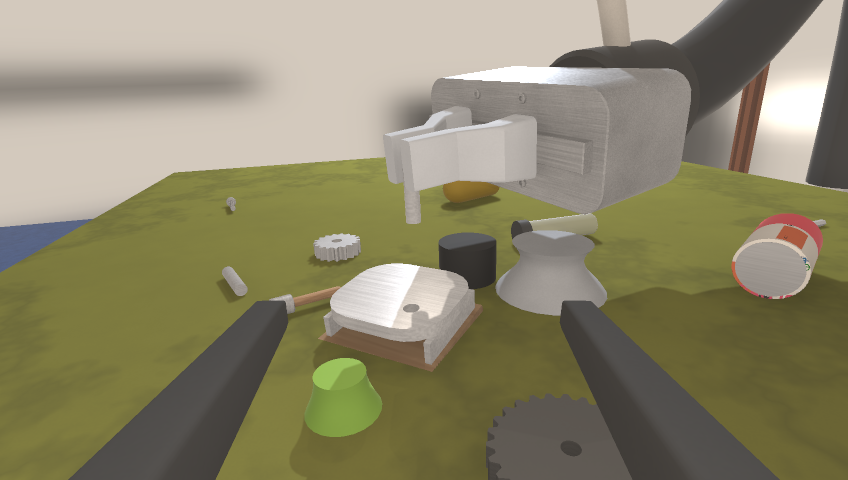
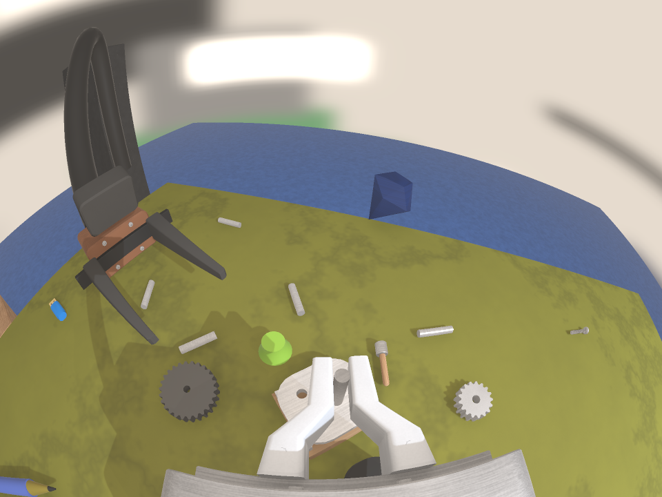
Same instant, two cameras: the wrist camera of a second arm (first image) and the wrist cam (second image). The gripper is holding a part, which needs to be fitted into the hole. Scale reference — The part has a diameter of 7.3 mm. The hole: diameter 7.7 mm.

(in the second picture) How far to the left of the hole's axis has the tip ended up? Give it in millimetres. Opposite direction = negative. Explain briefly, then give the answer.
Tip at (336, 400), hole at (301, 393)
Gap along the axis ≈ 31.5 mm
Pushed straight in, it lands at (334, 416)
Its miss has a component of 31.6 px to the right
Scale that way ≈ 1.47 px/mm
Offset = 31.6 / 1.47 = 21.5 mm
Final answer: -21.5
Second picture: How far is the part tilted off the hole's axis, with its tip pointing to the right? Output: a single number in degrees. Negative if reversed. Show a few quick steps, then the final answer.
Tip at (336, 400)
30 mm back along its center line: (341, 380)
If it were straight, that would be at (339, 377)
The difference has a component of 1.9 px to the right
At about 2.11 px/mm, that's 1.9 / 2.11 = 0.9 mm
Its back end leans asin(0.9 / 30) = 2° that way, so its tip points to the left
Final answer: -2
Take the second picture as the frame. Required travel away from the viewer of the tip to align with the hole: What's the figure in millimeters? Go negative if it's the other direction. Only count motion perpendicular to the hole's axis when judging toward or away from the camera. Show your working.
The second picture: tip at (336, 400), hole at (301, 393)
The first picture: tip at (413, 221), hole at (411, 308)
Let g be the gap along the axis, d the offset away from the second picture's camera, and s the offset to the right in the second picture
s ≈ 21.4 mm
In the second picture it looks -7.1 mm out along the axis: 0.39 g + 0.91 d - 0.13 s = -7.1
In the first picture it looks 41.2 mm out along the axis: 0.86 g - 0.26 d + 0.45 s = 41.2
Solving: g = 31.2 mm, d = -18.1 mm
Final answer: 18.1
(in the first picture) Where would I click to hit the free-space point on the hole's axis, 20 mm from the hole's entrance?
(407, 268)
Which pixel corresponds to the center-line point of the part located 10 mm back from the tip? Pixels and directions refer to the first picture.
(412, 201)
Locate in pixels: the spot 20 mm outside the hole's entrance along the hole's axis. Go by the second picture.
(299, 382)
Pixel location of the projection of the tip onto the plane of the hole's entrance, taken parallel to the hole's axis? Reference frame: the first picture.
(418, 279)
